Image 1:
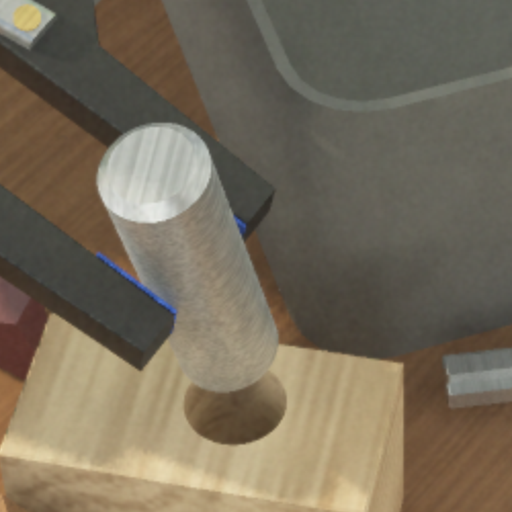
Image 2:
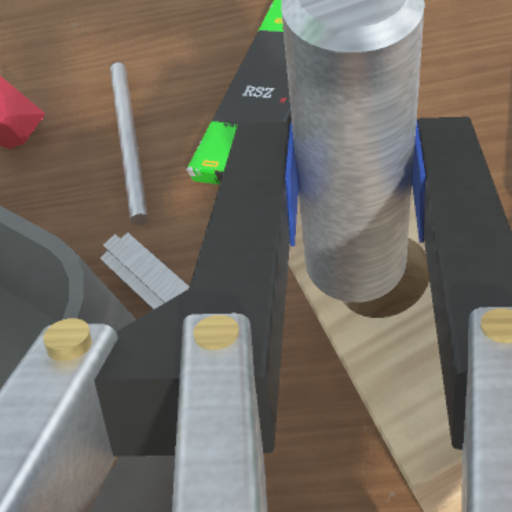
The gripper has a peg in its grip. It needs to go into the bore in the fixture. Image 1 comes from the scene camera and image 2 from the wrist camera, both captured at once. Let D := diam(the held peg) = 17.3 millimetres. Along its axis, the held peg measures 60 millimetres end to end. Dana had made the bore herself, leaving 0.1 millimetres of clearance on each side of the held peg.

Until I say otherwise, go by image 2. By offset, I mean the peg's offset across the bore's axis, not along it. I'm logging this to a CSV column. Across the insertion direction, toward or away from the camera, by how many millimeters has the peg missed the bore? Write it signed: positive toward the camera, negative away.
1.8
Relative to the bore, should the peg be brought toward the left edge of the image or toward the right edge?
It should be brought toward the right edge.
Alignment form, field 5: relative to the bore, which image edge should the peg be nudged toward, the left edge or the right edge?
Right edge
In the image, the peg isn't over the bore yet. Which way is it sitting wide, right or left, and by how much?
Left, 3.6 mm
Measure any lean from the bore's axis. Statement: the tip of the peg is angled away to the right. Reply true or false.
false
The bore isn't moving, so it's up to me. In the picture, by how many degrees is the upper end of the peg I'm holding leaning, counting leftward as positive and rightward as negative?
-13°
